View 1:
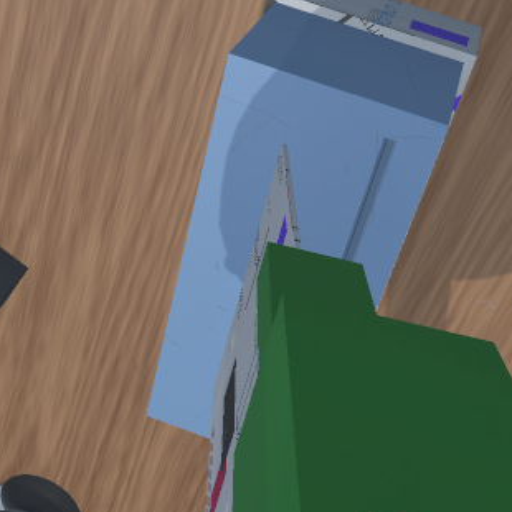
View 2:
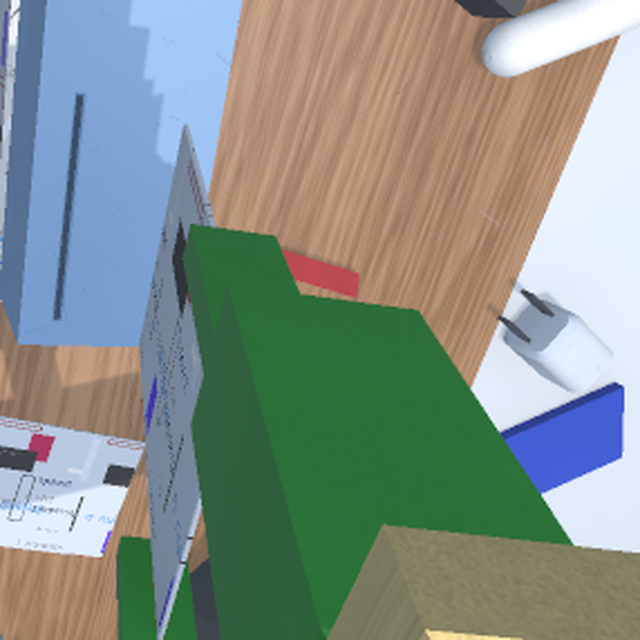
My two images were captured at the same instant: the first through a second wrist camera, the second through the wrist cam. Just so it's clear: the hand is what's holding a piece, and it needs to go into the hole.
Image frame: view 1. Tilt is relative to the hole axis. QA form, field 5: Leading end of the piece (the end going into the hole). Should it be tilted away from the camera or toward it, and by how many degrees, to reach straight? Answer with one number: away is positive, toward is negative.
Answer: -12°

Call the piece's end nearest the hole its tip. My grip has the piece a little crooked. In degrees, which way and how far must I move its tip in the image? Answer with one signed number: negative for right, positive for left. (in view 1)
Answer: -12°

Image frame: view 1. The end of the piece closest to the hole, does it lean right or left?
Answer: It leans left.

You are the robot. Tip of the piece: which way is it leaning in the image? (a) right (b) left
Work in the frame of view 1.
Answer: b

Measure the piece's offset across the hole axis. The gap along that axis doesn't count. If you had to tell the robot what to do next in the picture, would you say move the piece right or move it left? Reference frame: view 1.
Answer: I'd say move it right.
